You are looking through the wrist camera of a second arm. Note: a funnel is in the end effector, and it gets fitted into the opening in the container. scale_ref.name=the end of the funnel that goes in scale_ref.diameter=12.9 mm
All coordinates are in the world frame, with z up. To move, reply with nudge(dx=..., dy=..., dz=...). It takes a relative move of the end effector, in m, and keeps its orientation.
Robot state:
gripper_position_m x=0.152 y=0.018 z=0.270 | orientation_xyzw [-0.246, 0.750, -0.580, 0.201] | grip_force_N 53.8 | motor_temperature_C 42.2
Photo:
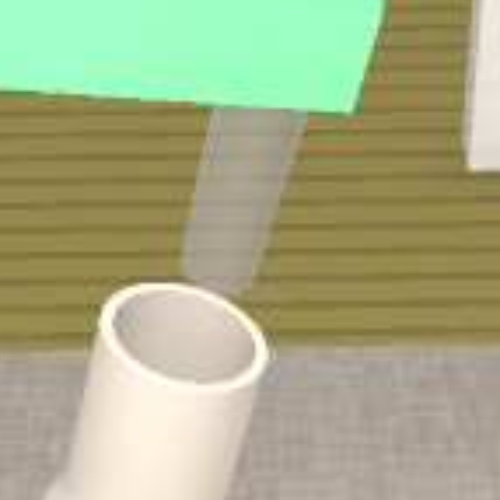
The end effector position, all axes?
x=0.152 y=0.018 z=0.270

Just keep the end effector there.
nudge(dx=0.000, dy=0.000, dz=0.000)
